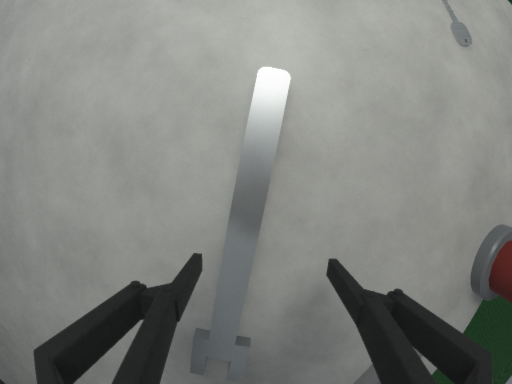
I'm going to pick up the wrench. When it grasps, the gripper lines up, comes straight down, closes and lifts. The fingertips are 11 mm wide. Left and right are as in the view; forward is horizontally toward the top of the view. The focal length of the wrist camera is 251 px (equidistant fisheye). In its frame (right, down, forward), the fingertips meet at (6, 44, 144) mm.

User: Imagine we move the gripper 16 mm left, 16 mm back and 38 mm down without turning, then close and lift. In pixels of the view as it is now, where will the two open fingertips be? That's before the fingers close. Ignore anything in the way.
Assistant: (193, 260) and (292, 266)

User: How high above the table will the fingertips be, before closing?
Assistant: 5 mm

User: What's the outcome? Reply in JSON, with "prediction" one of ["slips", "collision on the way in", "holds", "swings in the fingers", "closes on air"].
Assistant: {"prediction": "holds"}

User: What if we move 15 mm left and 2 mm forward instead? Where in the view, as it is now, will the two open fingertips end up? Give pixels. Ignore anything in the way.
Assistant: (178, 258) and (304, 266)

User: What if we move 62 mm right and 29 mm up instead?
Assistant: (317, 285) and (435, 276)

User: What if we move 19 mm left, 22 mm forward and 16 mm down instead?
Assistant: (176, 220) and (294, 227)

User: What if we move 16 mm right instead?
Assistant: (228, 263) and (350, 265)

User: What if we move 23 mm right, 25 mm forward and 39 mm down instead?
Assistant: (243, 208) and (344, 213)

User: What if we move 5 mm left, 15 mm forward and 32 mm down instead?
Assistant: (203, 224) and (310, 229)
